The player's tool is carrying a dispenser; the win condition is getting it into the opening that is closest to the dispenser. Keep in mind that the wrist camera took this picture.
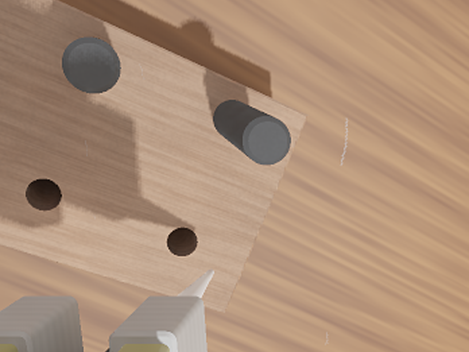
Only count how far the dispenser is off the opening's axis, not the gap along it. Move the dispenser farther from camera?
No
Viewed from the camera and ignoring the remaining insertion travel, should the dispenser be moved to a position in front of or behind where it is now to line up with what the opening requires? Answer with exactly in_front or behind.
in_front
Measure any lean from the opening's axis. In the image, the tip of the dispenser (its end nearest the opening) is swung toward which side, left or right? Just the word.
right
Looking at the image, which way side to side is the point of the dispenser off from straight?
Right
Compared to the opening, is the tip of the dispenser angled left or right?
Right.
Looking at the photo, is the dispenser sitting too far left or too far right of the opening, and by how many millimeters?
Too far right, 3.5 mm
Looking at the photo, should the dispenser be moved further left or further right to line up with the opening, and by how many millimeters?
Further left, 3.5 mm
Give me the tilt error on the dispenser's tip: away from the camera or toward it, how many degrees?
Away from the camera, 8°
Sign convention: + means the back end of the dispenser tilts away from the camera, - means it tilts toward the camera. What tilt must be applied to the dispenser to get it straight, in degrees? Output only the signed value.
+8
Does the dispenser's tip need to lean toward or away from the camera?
It needs to lean toward the camera.
